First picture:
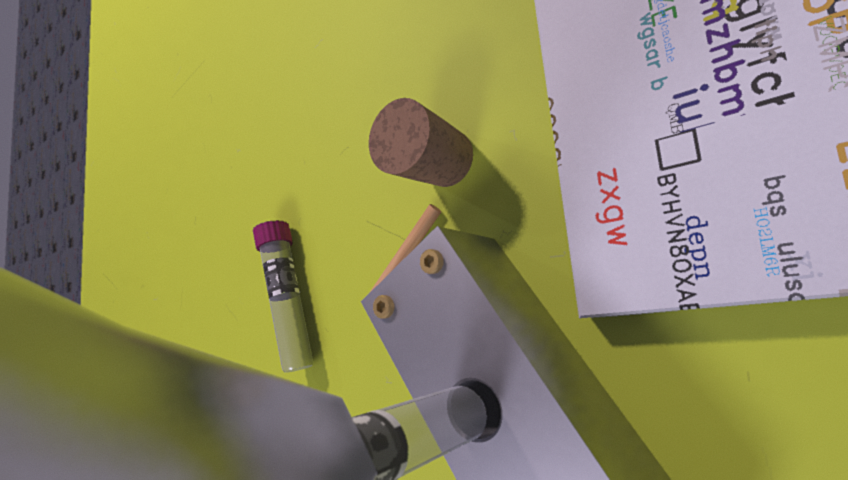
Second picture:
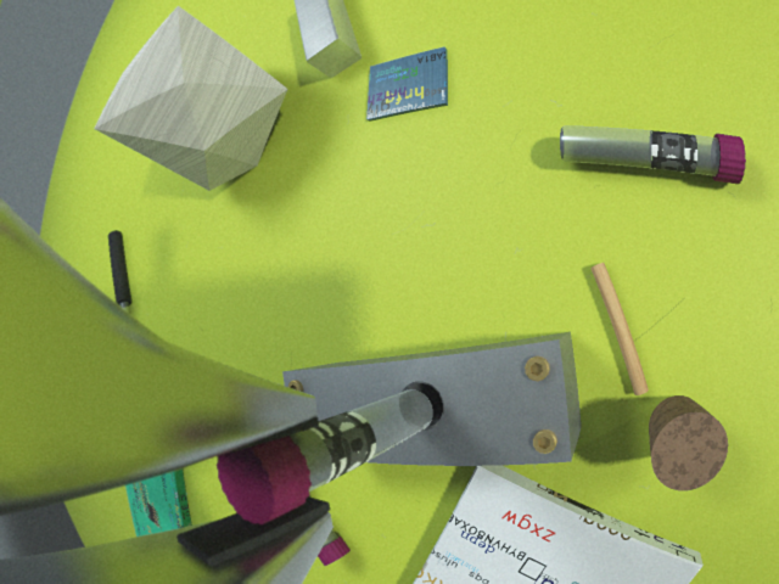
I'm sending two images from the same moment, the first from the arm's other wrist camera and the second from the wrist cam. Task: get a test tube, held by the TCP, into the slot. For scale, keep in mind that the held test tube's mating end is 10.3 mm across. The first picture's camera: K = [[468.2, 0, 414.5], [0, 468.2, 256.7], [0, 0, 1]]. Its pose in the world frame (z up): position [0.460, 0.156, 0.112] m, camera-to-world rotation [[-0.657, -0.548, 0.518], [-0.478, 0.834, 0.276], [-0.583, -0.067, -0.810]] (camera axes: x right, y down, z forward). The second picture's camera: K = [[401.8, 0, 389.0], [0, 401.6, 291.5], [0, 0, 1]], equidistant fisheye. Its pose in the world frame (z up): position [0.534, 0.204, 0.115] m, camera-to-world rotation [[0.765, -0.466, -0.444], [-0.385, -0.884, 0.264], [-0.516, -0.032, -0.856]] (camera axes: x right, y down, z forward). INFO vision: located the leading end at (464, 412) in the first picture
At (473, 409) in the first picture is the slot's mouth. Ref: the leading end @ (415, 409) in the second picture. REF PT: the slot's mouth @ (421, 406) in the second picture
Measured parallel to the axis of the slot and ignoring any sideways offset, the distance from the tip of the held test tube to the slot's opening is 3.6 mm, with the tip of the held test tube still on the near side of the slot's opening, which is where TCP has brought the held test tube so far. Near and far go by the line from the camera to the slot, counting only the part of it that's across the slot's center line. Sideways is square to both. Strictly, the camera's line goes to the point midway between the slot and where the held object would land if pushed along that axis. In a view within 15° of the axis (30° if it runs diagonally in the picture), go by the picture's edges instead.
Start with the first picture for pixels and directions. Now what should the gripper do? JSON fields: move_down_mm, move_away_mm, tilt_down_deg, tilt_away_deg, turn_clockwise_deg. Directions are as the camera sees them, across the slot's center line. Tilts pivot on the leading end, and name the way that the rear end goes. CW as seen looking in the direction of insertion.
{"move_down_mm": 0.2, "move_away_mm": 0.1, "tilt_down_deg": 0, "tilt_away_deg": 0, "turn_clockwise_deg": 0}
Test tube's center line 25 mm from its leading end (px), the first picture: (381, 445)
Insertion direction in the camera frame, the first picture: [0.58, 0.07, 0.81]
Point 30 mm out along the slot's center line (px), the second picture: (347, 439)
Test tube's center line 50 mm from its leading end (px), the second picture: (250, 480)
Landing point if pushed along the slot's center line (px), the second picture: (421, 406)
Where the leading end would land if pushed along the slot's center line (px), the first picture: (473, 408)
